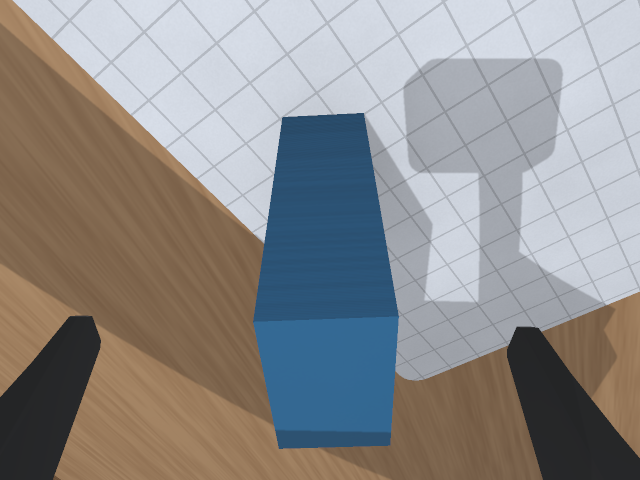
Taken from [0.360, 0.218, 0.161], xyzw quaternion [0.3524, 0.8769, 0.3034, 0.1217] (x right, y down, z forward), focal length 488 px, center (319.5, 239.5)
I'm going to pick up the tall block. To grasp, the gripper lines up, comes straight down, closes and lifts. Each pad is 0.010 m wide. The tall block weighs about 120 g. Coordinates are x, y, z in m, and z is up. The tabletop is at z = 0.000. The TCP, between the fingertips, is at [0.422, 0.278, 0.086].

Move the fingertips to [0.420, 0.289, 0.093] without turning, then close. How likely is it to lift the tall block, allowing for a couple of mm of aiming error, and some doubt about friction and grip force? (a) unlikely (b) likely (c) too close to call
b
